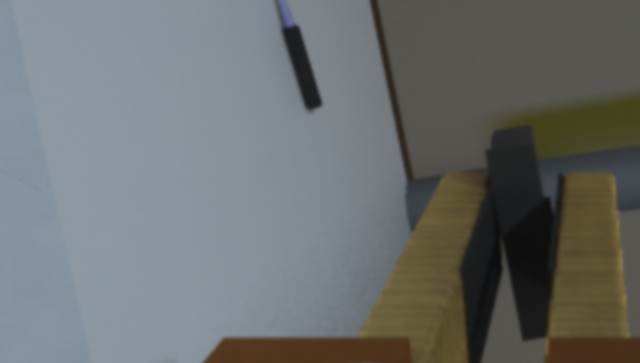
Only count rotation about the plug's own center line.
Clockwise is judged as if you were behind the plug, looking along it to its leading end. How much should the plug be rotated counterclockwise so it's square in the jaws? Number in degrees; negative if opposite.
-8

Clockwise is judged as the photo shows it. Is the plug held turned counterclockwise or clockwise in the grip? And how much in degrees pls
counterclockwise, 8 degrees

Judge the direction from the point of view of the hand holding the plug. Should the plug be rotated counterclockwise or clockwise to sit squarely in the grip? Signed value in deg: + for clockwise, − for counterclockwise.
8

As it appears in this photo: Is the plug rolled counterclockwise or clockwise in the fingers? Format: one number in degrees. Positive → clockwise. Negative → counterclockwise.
-8
